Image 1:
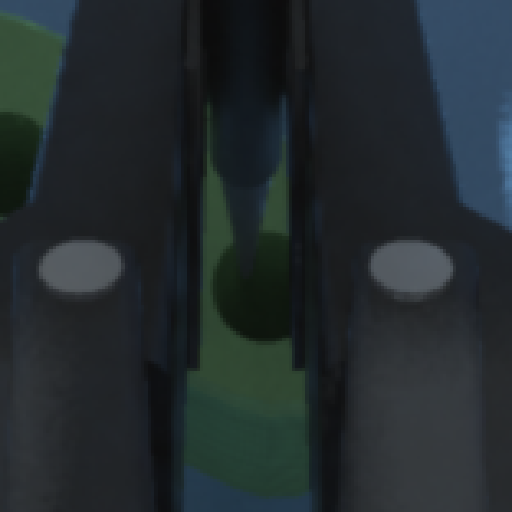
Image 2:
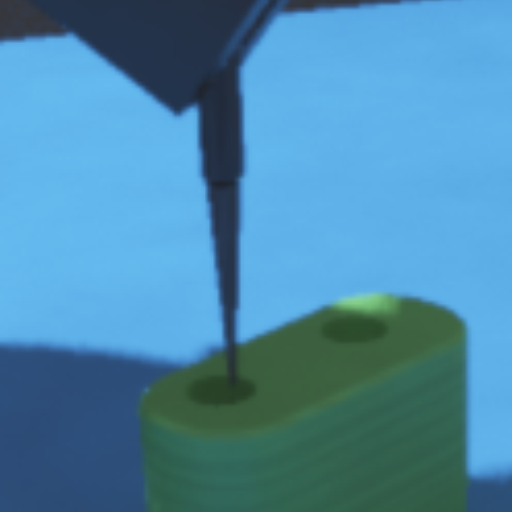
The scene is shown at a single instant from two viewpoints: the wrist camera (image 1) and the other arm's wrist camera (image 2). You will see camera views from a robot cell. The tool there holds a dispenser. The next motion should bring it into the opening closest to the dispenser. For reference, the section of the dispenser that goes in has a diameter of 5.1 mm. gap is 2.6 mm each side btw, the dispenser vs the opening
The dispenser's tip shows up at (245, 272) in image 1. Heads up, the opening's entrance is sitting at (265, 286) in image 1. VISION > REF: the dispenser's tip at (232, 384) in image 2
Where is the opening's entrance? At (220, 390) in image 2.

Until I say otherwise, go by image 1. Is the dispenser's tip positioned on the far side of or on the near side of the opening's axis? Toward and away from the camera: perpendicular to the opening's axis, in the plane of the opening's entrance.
Far side
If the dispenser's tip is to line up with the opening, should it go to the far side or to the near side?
Near side
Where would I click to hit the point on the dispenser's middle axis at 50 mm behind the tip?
(246, 70)
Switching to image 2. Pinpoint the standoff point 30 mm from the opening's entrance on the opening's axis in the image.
(210, 194)
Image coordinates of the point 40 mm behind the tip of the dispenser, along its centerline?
(220, 120)
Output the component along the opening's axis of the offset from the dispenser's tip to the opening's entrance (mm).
0.2 mm
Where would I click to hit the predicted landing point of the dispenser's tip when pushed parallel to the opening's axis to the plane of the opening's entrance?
(233, 385)
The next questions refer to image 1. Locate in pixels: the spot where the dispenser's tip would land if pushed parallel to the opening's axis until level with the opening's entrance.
(245, 273)
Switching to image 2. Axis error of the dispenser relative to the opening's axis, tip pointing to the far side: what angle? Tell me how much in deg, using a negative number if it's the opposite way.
0
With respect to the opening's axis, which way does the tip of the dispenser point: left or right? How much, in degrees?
0°
